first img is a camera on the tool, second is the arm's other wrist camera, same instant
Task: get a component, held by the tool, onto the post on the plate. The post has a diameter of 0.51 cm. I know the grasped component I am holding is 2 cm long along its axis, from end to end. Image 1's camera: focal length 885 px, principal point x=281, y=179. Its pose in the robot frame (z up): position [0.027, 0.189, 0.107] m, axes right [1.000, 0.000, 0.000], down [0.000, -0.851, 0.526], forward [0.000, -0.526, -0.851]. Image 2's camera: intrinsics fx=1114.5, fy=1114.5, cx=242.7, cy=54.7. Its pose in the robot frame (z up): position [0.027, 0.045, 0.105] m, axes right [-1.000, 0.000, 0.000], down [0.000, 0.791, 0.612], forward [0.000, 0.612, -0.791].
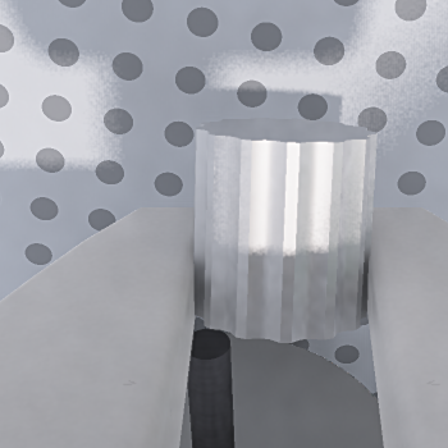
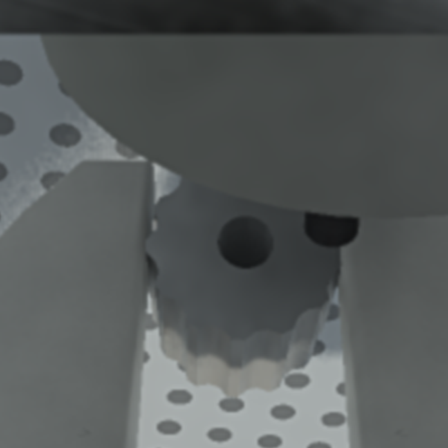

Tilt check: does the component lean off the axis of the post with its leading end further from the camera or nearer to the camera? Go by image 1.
Nearer
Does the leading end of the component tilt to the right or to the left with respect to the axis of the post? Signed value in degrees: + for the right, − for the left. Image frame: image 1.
-3
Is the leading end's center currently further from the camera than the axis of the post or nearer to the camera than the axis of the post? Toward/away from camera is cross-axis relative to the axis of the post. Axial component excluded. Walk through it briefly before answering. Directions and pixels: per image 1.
Image 1: leading end at x=279, y=310, post at x=207, y=343
Image 2: leading end at x=245, y=241, post at x=331, y=227
Let g be the gap along the axis, d the offset away from image 1's camera, and s the offset to the right in image 1
s ≈ 8.1 mm
In image 1 it looks 3.0 mm out along the axis: 0.74 g + 0.67 d - 0.04 s = 3.0
In image 2 it looks 2.1 mm out along the axis: 0.69 g - 0.72 d + 0.04 s = 2.1
Solving: g = 3.6 mm, d = 1.0 mm
=> Further
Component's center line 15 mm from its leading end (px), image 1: x=284, y=177
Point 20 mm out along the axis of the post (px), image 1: x=198, y=193
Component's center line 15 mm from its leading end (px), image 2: x=240, y=294
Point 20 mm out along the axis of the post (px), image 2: x=322, y=359
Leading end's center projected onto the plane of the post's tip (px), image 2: x=245, y=215
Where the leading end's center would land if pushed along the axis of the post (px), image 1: x=279, y=334
